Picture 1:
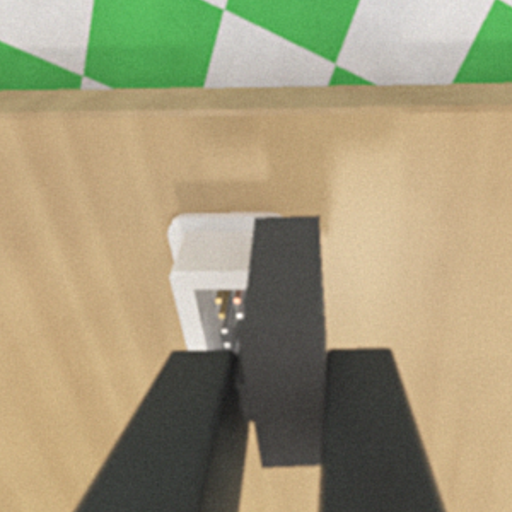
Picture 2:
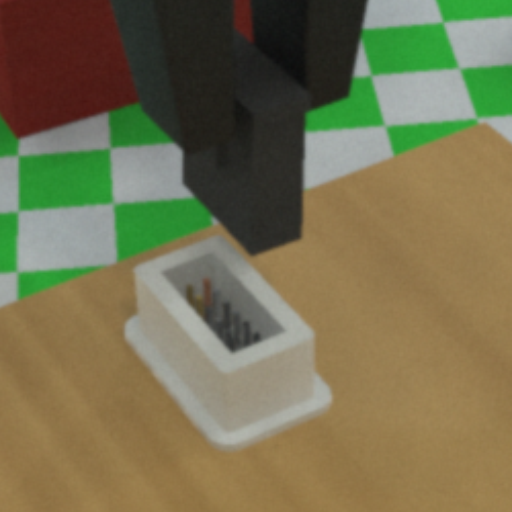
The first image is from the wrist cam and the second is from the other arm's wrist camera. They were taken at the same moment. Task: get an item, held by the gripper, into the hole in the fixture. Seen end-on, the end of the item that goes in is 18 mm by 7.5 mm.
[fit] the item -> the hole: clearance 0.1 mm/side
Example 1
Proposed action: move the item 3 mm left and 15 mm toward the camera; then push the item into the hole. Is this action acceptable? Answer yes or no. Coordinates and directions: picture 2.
No. Swing the item's back end 2.1° left, pivoting on its leading end. Then make that move, and slide it straight in.
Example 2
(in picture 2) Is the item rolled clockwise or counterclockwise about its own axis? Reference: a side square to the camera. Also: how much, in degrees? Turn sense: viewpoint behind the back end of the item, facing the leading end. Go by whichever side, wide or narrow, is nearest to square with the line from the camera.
counterclockwise, 30.5°
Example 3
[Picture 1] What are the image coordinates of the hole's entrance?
[233, 344]
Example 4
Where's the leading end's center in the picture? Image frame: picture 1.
[293, 282]
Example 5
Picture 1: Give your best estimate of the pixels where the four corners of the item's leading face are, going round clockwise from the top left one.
[254, 216], [319, 214], [326, 338], [271, 340]
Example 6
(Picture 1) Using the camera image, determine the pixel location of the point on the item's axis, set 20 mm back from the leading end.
[289, 389]
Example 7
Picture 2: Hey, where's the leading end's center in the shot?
[240, 212]
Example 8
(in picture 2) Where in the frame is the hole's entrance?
[221, 300]
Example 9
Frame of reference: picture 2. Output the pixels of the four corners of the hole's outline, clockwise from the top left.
[160, 271], [212, 251], [286, 331], [231, 353]
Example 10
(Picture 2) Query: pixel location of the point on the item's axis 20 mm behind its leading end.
[241, 83]
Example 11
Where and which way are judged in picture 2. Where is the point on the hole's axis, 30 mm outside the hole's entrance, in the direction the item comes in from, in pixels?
[211, 101]
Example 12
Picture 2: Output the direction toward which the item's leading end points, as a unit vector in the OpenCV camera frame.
[0.03, 0.80, 0.59]
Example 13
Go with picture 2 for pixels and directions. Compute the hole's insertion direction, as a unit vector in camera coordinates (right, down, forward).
[0.07, 0.80, 0.60]
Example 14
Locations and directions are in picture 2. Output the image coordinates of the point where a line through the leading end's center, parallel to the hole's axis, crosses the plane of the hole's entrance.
[241, 226]
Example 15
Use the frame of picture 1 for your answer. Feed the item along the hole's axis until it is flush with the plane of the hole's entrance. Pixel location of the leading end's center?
[294, 271]
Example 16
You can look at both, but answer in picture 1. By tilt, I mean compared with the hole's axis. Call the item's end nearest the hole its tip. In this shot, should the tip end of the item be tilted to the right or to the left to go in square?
It should be tilted to the right.
